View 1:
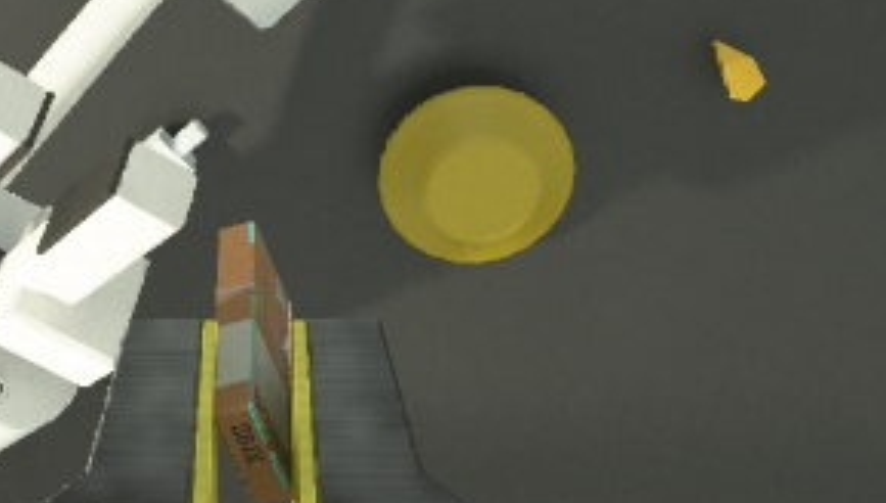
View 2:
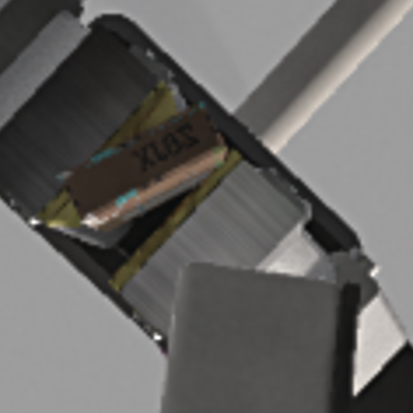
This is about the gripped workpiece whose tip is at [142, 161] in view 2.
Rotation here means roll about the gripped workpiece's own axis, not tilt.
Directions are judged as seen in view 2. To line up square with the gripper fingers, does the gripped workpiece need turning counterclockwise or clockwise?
counterclockwise
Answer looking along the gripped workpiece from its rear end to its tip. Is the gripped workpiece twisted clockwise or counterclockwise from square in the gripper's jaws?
counterclockwise
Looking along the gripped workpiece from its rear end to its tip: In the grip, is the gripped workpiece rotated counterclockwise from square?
yes
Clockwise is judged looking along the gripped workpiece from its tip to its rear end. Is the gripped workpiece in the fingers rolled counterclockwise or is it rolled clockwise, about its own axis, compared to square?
clockwise
